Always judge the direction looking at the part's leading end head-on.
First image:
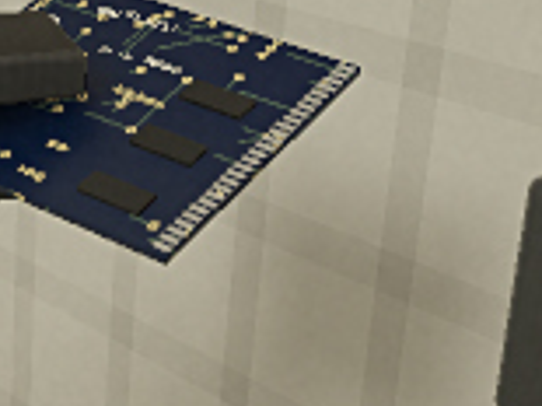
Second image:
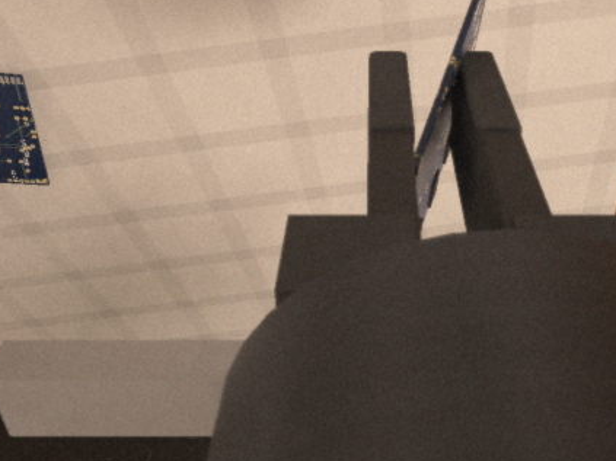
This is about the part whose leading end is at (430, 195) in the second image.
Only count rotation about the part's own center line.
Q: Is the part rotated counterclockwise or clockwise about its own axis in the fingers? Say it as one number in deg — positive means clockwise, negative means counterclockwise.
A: -19.9
